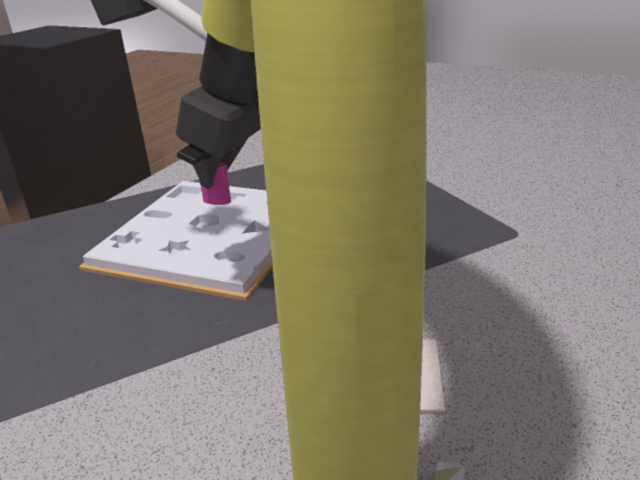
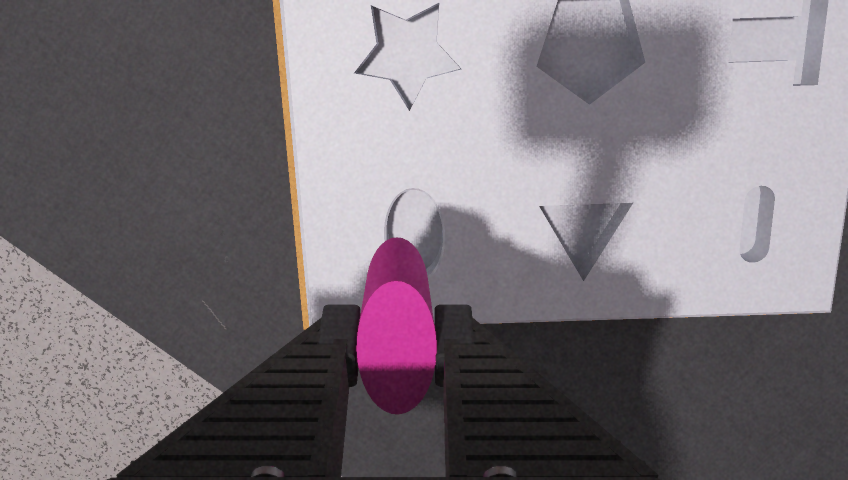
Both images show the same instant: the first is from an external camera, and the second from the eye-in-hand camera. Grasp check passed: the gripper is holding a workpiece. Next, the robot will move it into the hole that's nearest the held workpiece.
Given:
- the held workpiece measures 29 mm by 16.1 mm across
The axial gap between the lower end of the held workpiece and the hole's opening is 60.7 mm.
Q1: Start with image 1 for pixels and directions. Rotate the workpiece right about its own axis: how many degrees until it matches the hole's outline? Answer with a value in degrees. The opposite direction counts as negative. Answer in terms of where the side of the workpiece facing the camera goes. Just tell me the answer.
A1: 2.0

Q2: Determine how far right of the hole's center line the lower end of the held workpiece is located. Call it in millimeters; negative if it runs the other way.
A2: -3.8

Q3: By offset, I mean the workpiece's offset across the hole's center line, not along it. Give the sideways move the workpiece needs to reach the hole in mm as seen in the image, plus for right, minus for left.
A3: +3.8 mm

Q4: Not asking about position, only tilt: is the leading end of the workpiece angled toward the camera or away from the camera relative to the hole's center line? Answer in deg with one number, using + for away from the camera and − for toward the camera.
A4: -2.9

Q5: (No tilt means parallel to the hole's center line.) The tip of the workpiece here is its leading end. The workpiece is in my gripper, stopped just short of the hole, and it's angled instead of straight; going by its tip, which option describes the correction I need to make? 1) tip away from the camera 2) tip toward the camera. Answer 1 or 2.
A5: 1

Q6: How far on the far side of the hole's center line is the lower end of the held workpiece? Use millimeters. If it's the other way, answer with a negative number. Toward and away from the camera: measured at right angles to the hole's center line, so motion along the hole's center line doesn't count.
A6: -1.5

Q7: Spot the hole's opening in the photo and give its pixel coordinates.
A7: (229, 255)

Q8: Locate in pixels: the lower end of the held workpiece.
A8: (217, 201)

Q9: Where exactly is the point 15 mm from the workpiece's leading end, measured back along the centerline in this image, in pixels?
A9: (214, 186)

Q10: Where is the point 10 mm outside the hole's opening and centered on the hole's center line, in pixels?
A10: (228, 247)

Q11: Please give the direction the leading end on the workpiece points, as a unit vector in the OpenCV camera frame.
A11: [0.06, 0.89, 0.46]

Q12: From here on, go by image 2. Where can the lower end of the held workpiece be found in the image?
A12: (397, 292)

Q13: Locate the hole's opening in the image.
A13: (414, 236)

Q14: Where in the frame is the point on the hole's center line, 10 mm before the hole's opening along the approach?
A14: (414, 244)

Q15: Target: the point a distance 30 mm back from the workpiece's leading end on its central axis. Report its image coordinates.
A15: (396, 338)

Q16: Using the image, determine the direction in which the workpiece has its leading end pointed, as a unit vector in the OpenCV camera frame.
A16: [-0.04, -0.24, 0.97]

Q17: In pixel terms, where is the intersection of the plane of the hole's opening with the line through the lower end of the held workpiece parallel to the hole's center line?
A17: (404, 230)

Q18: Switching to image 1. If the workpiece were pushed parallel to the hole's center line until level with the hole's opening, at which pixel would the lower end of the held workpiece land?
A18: (225, 257)

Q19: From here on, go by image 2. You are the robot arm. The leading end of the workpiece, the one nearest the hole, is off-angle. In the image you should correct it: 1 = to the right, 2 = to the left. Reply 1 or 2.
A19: 1

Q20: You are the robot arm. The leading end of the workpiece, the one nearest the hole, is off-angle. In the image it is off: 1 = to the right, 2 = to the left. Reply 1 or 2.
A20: 2
